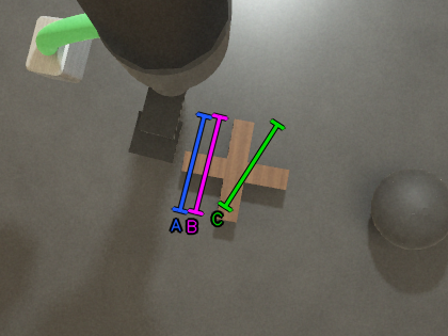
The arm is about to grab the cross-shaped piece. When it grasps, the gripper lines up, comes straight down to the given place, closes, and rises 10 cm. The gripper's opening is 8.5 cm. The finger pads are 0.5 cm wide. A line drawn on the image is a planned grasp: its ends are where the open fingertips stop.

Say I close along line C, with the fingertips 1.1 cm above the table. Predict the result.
A finger hits the cross-shaped piece on the way in.
